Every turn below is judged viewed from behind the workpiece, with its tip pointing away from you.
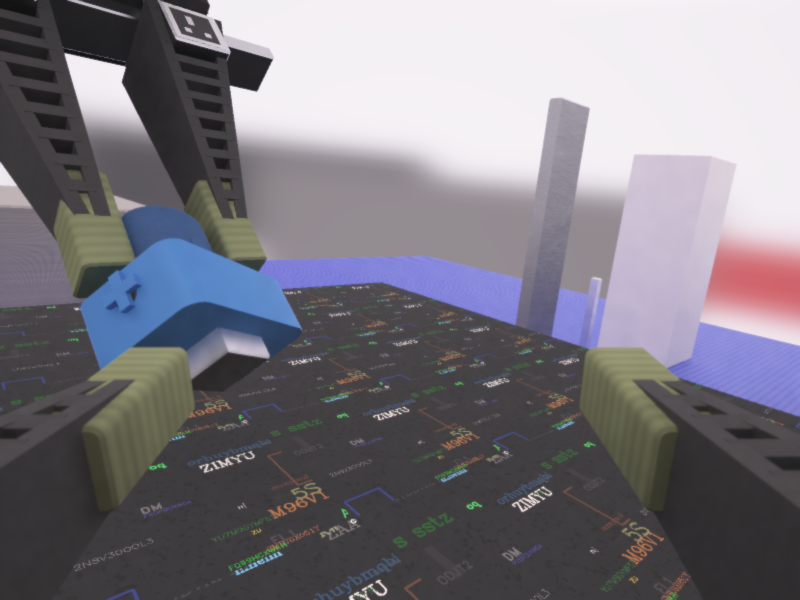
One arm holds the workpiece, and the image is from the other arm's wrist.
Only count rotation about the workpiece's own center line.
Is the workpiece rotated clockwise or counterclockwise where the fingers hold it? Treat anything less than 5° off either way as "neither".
Counterclockwise
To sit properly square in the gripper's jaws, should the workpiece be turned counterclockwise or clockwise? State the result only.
Clockwise
